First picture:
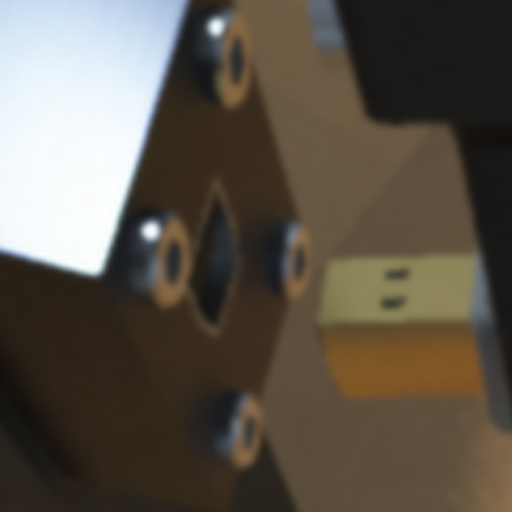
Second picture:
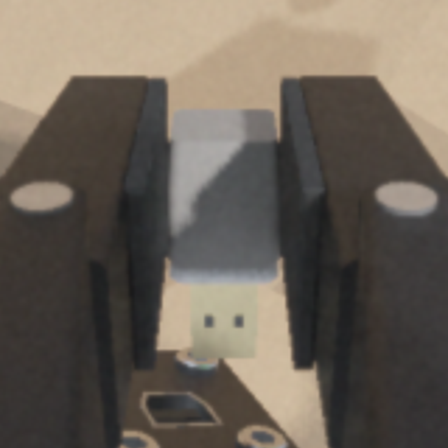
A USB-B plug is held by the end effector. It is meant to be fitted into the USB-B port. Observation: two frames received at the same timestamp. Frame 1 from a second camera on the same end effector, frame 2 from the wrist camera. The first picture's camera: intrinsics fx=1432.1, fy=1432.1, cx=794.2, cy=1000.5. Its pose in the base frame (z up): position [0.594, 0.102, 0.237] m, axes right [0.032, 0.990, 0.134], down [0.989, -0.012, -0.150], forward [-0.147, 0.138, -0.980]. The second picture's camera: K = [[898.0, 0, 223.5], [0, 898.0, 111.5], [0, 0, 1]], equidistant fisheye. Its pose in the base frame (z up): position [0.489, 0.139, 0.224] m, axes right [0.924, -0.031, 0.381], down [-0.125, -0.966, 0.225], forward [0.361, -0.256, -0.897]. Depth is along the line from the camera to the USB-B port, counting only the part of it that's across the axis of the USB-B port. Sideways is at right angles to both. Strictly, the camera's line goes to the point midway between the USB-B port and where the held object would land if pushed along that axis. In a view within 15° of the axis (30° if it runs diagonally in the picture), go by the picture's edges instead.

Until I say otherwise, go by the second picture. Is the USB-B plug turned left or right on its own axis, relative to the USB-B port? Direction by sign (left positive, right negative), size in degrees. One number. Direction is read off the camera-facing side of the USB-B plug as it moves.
+22
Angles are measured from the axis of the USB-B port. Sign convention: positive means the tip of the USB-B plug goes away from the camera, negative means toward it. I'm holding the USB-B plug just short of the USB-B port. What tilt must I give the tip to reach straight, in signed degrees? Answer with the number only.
-12
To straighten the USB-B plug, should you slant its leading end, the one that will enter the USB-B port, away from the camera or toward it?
toward
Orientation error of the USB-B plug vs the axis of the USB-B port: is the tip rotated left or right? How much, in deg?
right, 10 degrees
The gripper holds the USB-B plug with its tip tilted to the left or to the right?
The tip is tilted to the right.
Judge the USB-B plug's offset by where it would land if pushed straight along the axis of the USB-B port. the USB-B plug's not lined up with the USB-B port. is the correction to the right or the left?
to the left
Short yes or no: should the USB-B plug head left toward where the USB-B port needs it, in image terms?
Yes
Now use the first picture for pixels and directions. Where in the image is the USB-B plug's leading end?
(332,334)
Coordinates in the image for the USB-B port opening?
(214,266)
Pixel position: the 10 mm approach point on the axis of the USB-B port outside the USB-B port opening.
(340,300)
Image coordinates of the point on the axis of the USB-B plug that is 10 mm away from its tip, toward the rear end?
(461,330)
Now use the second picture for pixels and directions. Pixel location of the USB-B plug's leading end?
(223,342)
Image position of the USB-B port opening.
(177,408)
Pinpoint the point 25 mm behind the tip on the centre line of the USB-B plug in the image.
(223,163)
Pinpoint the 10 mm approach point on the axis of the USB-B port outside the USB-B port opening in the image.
(190,341)
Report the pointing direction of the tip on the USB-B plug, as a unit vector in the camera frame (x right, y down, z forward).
[0.00, 0.93, 0.36]
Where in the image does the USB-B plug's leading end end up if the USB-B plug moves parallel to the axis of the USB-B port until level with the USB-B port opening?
(208,413)
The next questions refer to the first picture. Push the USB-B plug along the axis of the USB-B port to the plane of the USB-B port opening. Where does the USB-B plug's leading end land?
(195,298)
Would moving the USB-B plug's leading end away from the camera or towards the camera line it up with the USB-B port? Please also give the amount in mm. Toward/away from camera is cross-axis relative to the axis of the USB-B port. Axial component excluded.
away, 3.3 mm
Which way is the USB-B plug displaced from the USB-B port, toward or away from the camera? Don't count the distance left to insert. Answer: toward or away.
toward
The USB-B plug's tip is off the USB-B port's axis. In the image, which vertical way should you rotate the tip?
Up
